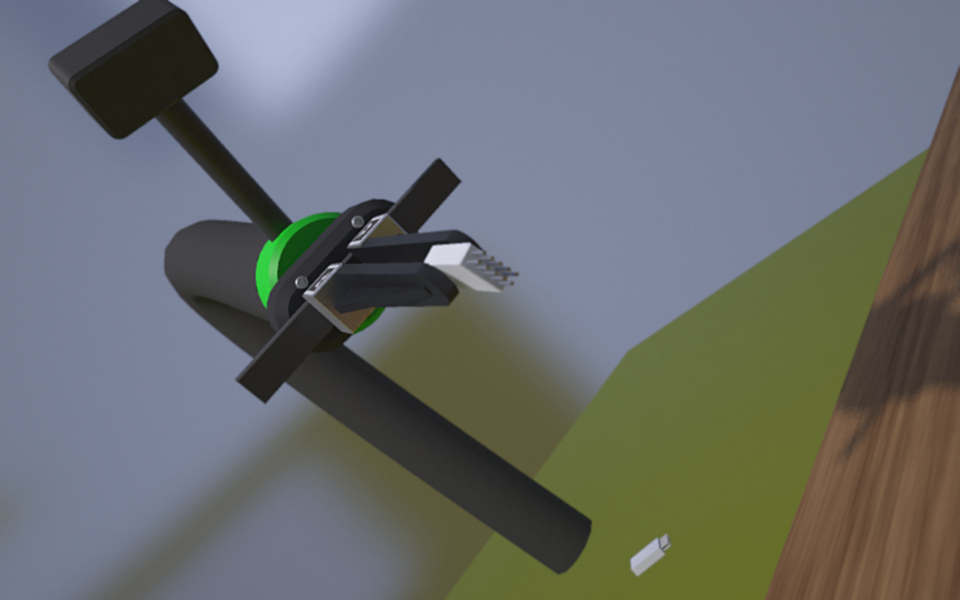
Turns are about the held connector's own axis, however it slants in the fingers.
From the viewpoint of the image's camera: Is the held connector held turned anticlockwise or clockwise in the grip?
anticlockwise
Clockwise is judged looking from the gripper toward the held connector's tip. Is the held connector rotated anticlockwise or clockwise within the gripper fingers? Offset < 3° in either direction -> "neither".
clockwise
